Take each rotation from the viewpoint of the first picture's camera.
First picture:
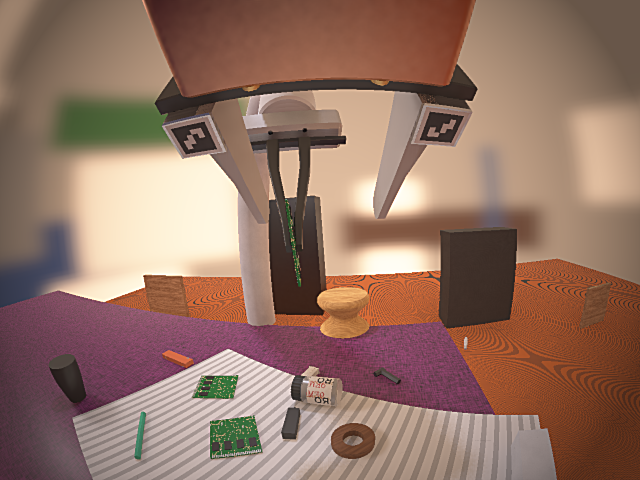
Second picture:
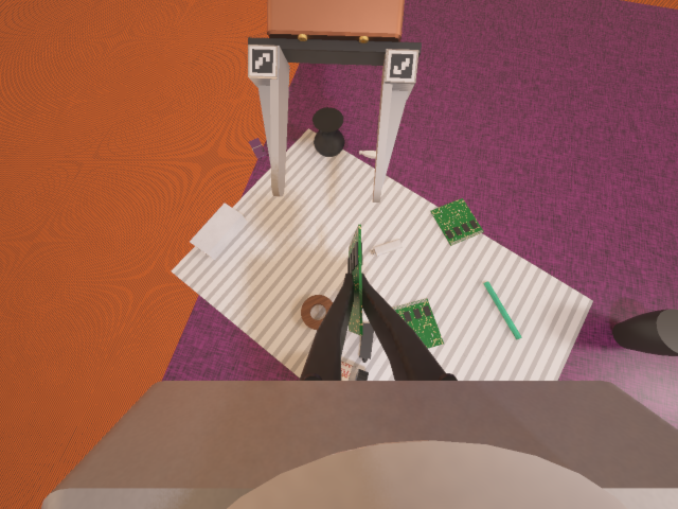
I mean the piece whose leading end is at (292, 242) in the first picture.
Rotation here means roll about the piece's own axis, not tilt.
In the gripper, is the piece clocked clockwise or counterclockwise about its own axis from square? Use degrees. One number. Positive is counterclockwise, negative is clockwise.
+4
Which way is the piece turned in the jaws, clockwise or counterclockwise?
counterclockwise
